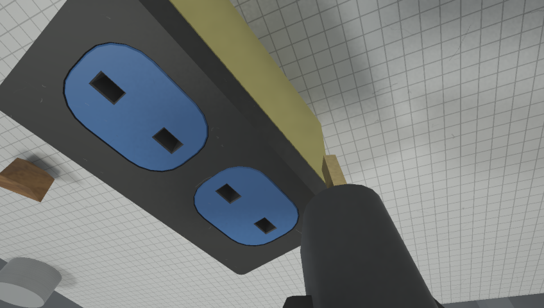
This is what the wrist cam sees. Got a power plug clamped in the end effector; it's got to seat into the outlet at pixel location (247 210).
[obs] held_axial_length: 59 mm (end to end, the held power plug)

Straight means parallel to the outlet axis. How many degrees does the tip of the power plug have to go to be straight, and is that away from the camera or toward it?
2°, away from the camera
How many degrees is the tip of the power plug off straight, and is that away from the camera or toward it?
2°, toward the camera
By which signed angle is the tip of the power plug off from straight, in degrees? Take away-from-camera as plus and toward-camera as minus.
-2°
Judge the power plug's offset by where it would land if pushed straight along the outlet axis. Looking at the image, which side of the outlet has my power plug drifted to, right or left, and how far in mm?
Right, 29.8 mm
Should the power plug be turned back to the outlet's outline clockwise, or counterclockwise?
counterclockwise
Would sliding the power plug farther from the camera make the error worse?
No
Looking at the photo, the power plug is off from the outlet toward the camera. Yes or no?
Yes
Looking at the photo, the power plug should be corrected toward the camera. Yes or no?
No
